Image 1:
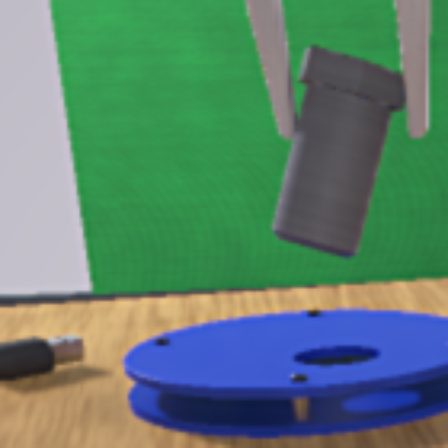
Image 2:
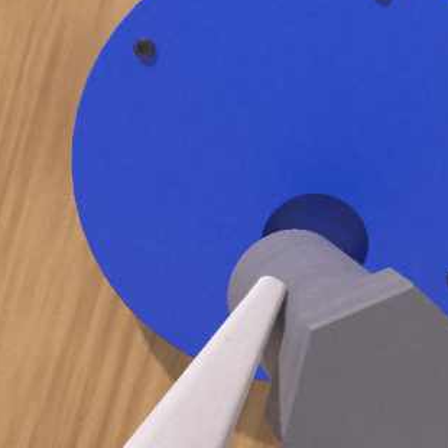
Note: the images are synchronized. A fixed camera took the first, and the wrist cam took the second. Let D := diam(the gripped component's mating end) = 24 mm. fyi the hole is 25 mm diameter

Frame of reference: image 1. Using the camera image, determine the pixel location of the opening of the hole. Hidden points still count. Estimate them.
(337, 355)
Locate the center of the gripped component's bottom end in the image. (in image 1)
(313, 248)
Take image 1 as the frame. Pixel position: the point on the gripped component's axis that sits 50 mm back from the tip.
(357, 68)
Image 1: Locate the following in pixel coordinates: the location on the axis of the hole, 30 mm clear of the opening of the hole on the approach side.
(327, 249)
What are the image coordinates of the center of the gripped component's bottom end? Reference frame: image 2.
(286, 287)
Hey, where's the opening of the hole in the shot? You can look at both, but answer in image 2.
(314, 246)
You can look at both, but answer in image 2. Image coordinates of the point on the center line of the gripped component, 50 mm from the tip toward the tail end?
(381, 388)
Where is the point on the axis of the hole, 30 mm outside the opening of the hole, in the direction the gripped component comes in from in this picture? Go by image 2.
(306, 288)
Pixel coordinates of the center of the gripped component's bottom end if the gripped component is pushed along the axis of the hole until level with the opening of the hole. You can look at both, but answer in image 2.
(298, 243)
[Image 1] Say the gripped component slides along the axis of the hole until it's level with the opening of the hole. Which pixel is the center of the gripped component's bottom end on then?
(323, 356)
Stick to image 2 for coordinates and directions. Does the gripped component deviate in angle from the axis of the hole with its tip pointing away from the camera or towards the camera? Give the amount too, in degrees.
away, 5°
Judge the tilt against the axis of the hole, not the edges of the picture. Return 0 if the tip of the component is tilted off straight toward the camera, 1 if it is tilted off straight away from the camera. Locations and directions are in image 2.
1
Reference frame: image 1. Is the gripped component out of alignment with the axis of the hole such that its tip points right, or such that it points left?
left
